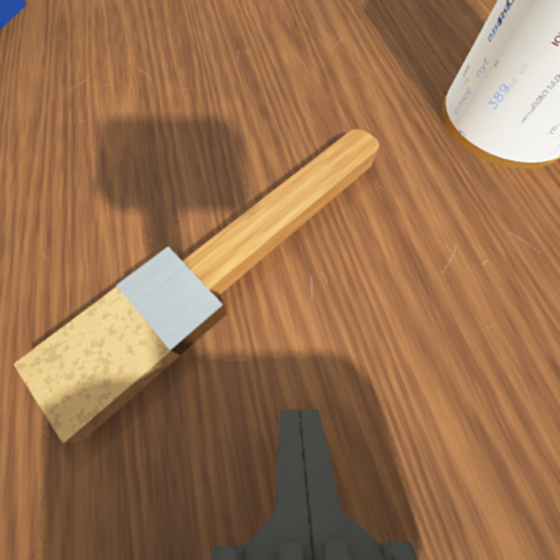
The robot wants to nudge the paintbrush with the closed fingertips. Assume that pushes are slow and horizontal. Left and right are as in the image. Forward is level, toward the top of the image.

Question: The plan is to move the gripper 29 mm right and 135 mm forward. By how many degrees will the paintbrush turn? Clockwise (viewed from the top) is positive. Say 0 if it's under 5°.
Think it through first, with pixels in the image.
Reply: The push goes from (299, 418) to (347, 145).
In the image, it goes mostly up.
The center of mass is at (211, 270).
The push's line passes right of the center of mass.
Pushing up, right of the center of mass, turns it counterclockwise.
Answer: -9

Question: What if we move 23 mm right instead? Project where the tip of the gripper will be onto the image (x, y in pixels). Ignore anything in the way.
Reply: (360, 418)

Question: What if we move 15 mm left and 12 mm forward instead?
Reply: (260, 385)

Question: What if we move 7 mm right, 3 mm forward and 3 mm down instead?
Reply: (317, 410)

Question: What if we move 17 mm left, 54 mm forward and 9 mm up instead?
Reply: (256, 276)
